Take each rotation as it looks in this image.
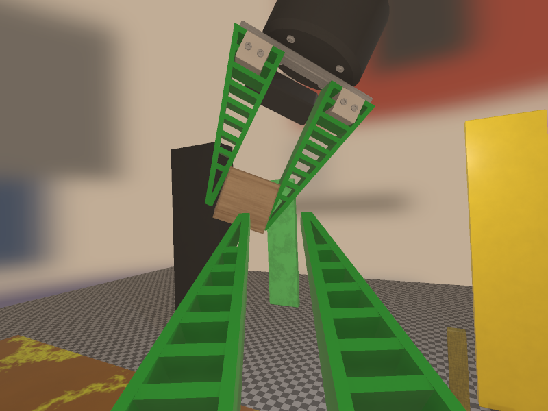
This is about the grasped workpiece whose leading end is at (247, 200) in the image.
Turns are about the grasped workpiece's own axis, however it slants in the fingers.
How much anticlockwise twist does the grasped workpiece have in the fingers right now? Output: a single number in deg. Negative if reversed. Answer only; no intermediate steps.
6
